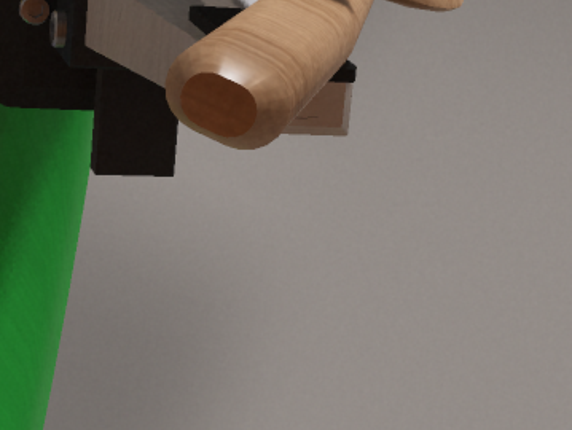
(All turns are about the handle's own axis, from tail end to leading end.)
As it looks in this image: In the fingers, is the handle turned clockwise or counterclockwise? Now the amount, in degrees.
clockwise, 18.9°

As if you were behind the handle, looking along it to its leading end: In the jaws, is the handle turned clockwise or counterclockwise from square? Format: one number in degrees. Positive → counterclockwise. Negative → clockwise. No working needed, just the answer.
18.9

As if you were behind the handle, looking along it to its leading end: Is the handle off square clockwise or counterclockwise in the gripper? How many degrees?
counterclockwise, 18.9°

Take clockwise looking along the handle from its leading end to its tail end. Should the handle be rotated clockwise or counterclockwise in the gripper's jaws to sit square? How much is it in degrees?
counterclockwise, 18.9°
